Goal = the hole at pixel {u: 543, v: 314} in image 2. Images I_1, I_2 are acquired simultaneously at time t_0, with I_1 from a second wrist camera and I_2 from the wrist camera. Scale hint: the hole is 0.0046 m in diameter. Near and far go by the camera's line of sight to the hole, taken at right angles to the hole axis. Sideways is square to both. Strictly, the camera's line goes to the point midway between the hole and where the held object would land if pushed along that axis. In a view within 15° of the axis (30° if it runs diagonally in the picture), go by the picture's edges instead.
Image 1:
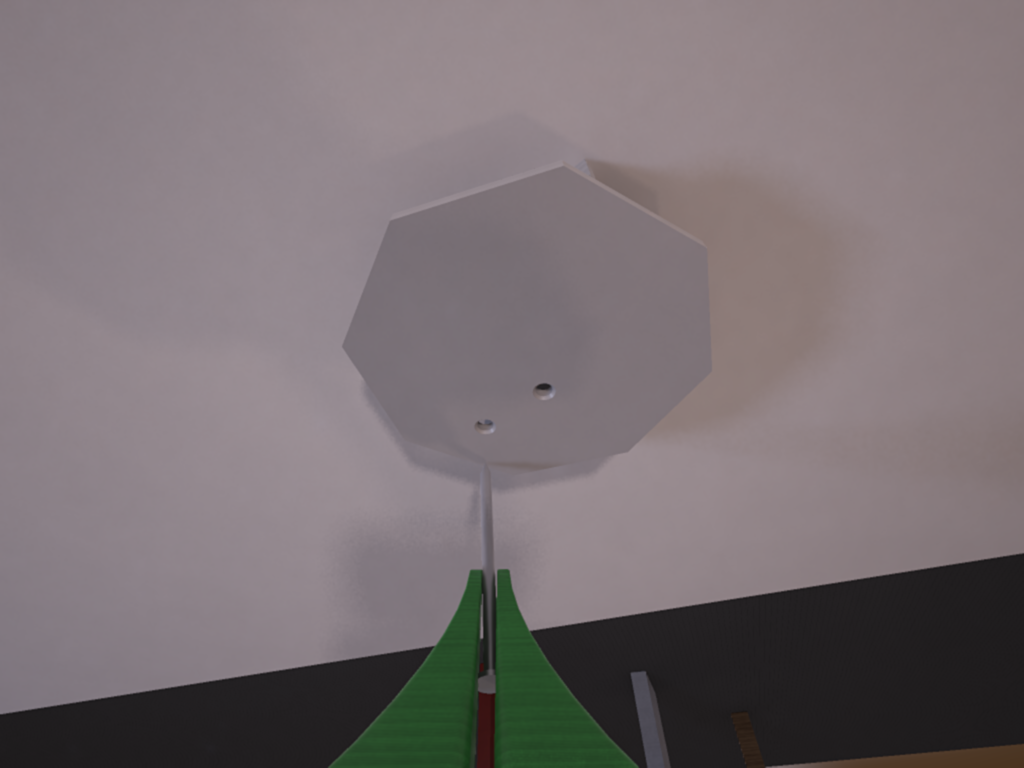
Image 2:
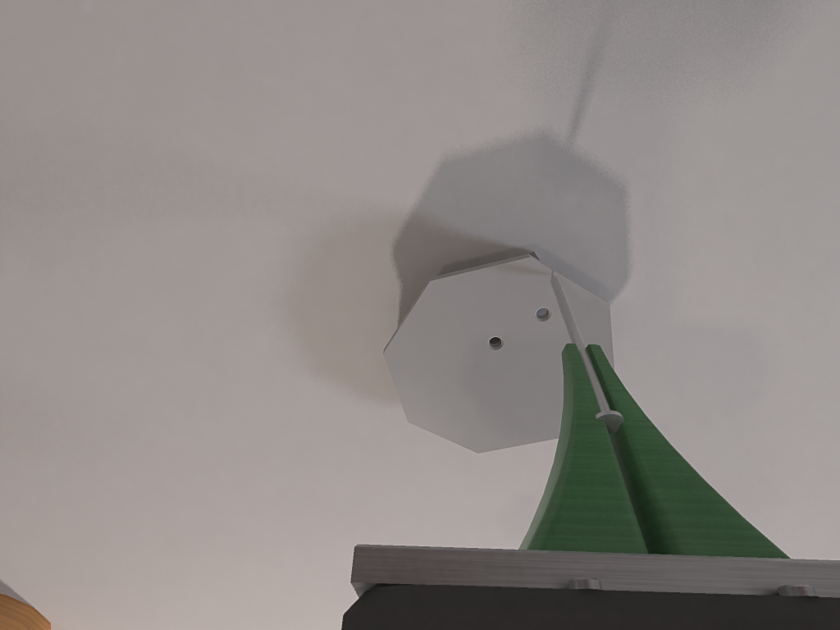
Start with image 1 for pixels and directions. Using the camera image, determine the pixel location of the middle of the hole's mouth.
(485, 426)
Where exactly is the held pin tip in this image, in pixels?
(485, 463)
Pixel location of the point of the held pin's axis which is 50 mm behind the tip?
(489, 619)
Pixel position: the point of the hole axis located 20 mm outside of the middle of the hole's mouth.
(483, 485)
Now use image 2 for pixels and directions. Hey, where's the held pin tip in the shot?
(552, 274)
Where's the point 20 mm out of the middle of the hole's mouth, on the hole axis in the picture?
(559, 343)
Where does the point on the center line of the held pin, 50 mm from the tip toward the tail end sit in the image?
(592, 380)
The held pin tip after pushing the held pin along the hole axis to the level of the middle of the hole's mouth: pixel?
(552, 274)
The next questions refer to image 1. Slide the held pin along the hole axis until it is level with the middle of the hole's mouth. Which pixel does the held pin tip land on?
(485, 463)
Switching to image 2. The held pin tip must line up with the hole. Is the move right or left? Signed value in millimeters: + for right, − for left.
-10
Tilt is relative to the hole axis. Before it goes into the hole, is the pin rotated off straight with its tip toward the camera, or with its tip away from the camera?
It's rotated with its tip toward the camera.
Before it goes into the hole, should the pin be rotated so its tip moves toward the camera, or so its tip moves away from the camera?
It should be rotated so its tip moves away from the camera.
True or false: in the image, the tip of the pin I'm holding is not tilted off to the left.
True
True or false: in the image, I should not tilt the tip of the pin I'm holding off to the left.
False
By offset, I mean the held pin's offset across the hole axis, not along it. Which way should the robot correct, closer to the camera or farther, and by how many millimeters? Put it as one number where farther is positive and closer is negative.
+12 mm
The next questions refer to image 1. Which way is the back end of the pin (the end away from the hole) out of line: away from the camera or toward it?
Toward it
